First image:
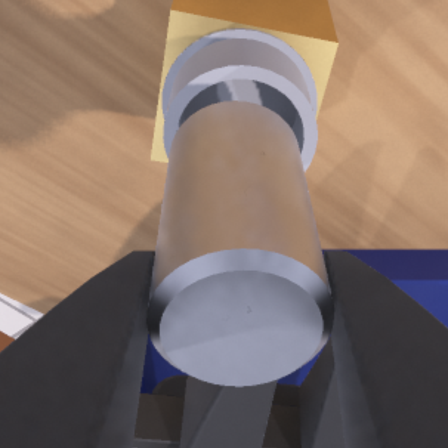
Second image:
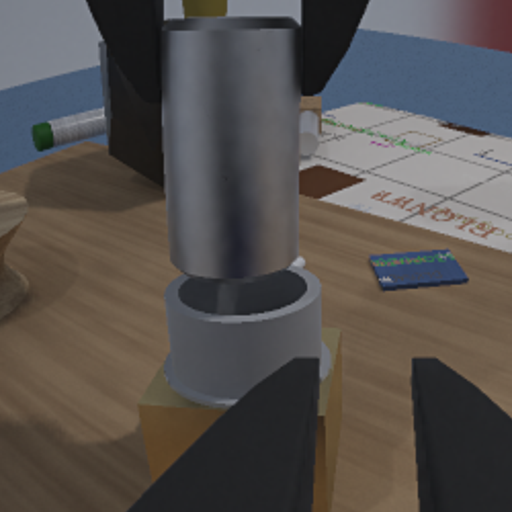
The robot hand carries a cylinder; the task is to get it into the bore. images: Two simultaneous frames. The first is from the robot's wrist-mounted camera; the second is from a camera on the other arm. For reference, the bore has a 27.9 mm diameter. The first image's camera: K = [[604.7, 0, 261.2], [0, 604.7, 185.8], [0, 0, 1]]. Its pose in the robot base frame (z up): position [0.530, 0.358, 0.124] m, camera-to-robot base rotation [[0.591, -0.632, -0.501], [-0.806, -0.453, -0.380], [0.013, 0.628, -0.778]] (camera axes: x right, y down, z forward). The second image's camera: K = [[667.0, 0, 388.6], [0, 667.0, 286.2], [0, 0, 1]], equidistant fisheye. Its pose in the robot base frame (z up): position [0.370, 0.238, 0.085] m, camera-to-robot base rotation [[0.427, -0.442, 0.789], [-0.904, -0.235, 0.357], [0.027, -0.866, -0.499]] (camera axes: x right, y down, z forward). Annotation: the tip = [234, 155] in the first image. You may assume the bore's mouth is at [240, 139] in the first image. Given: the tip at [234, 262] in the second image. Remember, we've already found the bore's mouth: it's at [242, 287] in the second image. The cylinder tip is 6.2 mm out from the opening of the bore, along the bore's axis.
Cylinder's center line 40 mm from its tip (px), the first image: [240, 284]
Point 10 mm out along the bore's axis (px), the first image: [241, 161]
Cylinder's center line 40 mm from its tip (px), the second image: [231, 68]
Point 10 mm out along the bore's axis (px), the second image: [240, 243]
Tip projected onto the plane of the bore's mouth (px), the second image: [236, 289]
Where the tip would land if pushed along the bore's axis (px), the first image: [234, 141]
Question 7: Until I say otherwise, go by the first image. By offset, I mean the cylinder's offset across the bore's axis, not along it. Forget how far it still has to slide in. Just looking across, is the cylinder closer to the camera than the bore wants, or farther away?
farther away
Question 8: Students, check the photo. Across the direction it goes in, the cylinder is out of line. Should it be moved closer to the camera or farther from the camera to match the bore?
Closer
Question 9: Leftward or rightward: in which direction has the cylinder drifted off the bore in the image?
Leftward
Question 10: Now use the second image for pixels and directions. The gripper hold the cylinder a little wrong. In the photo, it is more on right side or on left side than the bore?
Left side
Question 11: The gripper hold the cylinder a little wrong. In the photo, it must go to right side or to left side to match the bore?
Right side
